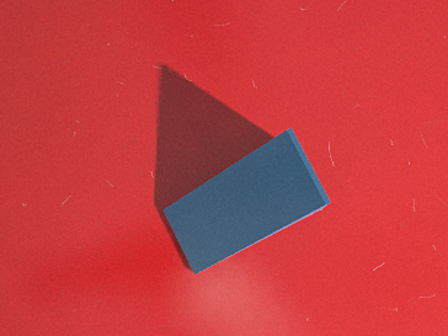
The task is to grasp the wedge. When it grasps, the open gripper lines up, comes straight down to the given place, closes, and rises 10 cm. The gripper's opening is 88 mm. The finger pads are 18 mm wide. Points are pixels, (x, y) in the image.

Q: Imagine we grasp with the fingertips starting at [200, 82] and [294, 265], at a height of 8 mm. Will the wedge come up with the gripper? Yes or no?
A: Yes
